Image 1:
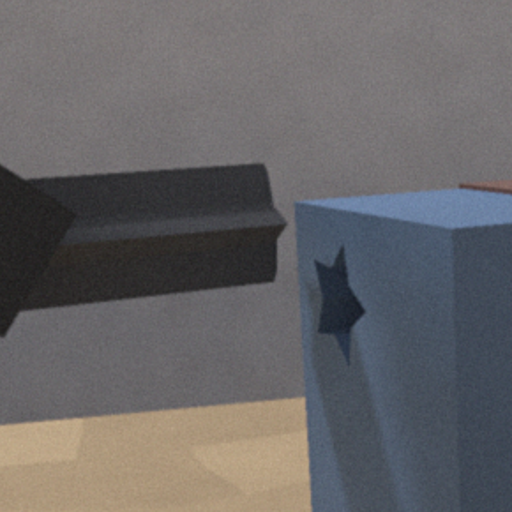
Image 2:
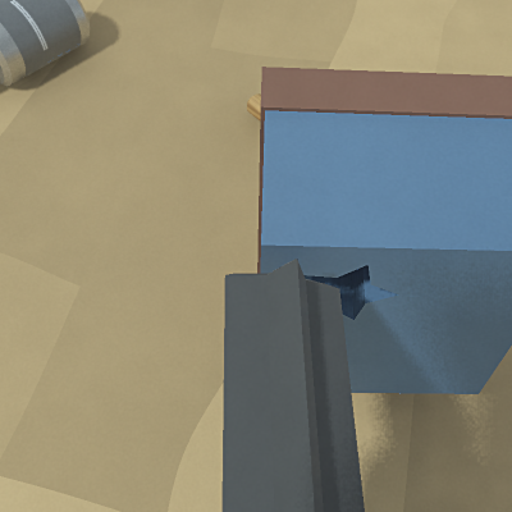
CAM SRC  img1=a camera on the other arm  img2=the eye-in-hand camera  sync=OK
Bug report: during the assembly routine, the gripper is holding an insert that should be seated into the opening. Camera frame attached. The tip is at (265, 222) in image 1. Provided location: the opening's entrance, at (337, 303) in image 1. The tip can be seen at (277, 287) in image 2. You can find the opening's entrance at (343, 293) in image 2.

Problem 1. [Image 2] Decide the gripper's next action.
Swing the insert's tail end 3° to the left, pivoting on its tip. Roll it 3° clockwise, as seen from its tail end. Move the insert 12 mm to the right and 15 mm further from the camera. Then guide it straight in.
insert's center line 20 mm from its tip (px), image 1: (157, 232)
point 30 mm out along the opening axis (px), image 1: (170, 322)
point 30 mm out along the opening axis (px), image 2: (352, 446)
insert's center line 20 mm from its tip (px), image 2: (282, 397)
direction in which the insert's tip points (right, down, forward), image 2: [-0.06, -0.78, 0.63]
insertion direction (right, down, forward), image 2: [-0.01, -0.78, 0.63]
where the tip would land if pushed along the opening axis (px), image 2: (278, 254)
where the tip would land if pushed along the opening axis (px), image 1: (302, 219)
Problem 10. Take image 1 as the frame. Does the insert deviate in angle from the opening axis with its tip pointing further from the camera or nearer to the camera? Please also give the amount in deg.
3° further
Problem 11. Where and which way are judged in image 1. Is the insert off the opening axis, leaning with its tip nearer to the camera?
no
